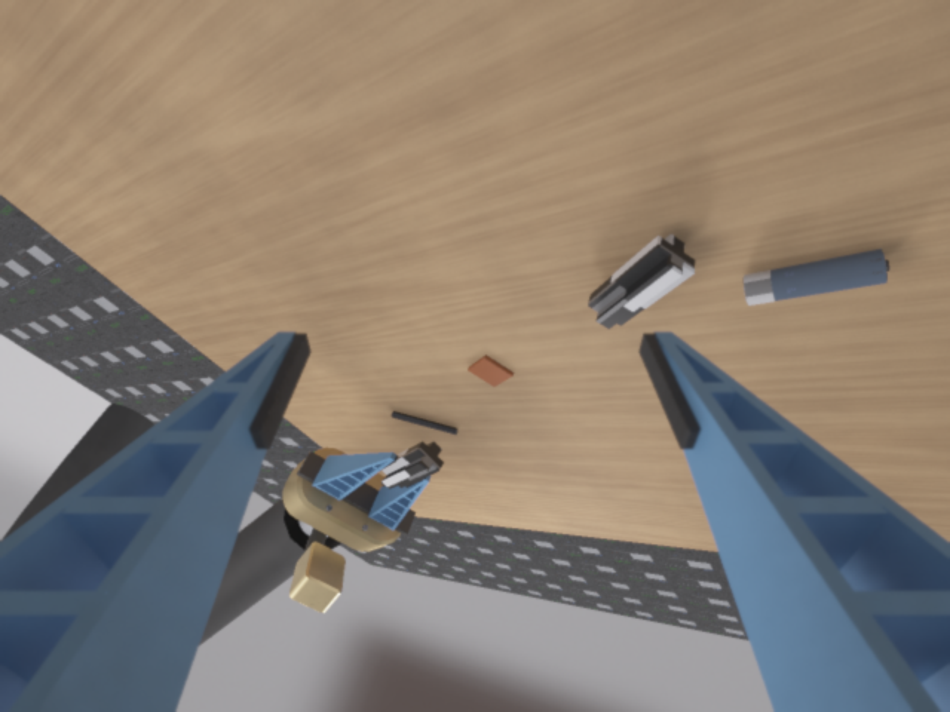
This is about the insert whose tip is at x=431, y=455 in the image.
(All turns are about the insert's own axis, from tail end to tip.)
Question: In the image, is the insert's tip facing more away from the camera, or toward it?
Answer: Toward

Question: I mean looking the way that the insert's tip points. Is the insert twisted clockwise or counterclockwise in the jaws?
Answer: Counterclockwise

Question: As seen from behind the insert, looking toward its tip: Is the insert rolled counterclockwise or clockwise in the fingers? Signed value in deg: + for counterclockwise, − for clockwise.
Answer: 12
